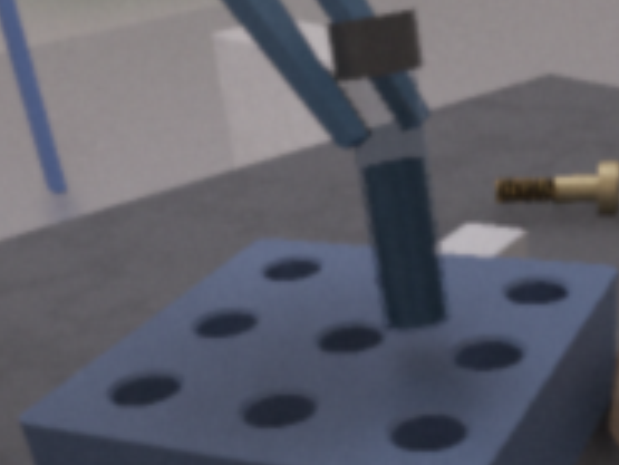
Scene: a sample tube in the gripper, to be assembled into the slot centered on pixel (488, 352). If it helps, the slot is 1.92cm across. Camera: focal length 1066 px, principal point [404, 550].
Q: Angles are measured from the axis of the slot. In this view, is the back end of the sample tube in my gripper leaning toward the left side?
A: Yes
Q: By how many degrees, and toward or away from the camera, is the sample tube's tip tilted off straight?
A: 10 degrees, toward the camera.
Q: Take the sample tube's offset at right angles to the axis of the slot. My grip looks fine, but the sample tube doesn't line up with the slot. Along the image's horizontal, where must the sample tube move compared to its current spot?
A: To the right of it.
